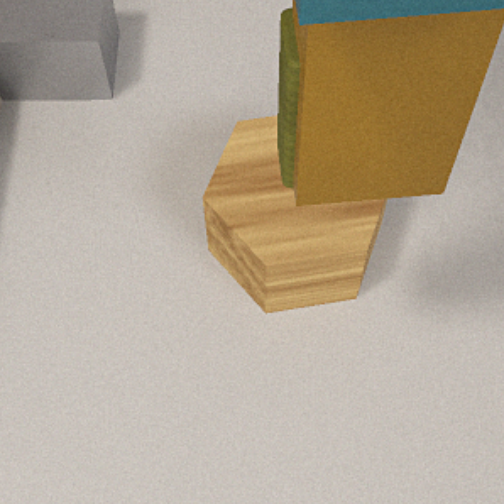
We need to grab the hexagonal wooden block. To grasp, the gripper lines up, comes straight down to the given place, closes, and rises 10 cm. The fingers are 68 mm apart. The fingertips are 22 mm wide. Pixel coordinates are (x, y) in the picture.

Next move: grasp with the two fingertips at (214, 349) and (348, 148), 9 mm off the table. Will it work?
Yes.
